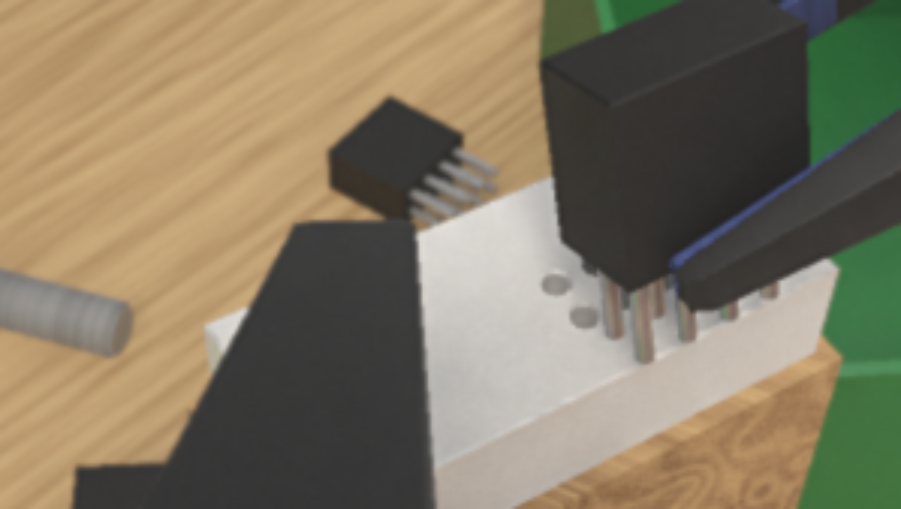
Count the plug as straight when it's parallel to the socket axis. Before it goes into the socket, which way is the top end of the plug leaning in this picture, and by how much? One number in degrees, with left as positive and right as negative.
12°
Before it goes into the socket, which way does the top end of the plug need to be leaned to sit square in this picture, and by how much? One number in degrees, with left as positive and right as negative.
-12°
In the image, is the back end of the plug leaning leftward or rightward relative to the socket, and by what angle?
Leftward, 12°
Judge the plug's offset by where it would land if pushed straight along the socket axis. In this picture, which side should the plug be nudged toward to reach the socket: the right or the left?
It should be nudged toward the left.
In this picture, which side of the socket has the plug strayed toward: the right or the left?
It has strayed toward the right.
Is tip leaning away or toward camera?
toward
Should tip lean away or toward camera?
away
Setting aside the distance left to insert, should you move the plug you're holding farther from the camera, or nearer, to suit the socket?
Farther
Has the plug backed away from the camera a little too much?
No
